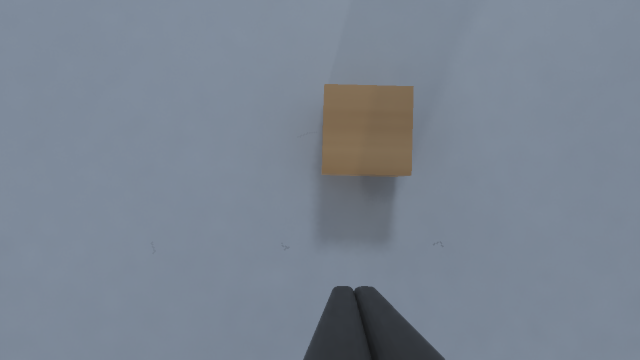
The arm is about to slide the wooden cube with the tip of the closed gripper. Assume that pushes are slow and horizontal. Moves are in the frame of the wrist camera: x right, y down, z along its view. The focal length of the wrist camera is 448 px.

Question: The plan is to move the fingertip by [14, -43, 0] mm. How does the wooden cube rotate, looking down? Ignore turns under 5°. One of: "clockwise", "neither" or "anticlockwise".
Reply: anticlockwise

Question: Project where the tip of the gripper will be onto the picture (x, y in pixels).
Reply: [402, 146]

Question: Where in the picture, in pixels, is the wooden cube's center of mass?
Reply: [363, 134]

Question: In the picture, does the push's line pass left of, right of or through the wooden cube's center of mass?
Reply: Right of it
